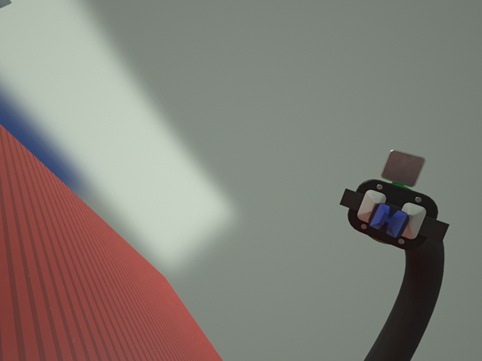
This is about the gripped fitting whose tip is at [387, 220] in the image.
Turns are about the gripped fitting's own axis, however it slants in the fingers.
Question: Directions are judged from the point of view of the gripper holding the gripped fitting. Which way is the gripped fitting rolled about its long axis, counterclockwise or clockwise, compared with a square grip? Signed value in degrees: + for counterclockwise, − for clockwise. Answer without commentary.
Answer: 4
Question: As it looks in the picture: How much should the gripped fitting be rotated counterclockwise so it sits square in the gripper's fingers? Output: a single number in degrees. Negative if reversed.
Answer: 4
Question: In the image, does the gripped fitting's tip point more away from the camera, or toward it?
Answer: Toward
